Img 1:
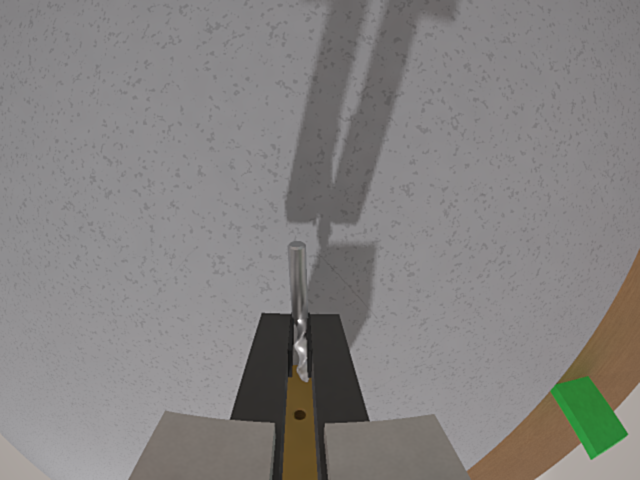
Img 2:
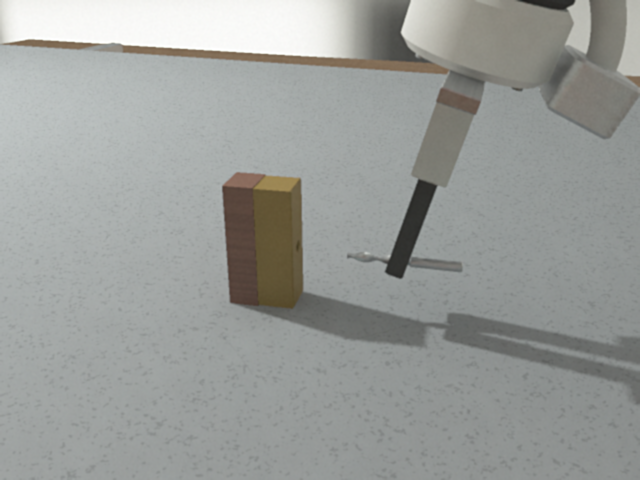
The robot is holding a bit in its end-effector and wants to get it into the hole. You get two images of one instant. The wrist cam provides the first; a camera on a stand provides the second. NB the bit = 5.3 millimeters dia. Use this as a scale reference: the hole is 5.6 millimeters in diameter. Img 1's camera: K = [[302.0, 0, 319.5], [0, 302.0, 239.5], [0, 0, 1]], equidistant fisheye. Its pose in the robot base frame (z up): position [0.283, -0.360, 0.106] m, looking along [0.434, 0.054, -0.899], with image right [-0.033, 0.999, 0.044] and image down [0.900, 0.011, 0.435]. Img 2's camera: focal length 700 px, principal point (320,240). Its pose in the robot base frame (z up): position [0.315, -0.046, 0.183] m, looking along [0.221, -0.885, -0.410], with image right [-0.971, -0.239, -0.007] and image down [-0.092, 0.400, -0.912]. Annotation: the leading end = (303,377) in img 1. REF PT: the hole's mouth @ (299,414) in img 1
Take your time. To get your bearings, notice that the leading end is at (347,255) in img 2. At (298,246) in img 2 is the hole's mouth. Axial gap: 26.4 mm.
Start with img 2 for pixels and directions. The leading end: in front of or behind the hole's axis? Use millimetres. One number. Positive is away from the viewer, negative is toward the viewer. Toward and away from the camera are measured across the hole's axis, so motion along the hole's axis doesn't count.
-1.3

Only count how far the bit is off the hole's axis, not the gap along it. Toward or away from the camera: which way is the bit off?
Toward the camera

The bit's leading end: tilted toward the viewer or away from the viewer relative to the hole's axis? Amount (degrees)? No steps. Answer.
2 degrees toward

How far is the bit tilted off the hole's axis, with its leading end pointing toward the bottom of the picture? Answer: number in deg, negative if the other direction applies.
0

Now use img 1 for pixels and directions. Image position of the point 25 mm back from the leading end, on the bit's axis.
(300,331)

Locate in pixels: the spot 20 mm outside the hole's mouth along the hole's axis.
(298,389)

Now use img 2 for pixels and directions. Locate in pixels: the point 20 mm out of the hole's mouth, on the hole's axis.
(335,250)

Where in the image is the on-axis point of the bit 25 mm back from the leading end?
(396,260)

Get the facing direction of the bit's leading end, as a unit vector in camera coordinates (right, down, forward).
[-0.98, -0.10, 0.18]

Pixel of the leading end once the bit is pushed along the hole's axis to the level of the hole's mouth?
(297,250)

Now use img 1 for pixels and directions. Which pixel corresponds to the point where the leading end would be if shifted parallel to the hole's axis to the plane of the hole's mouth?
(304,411)
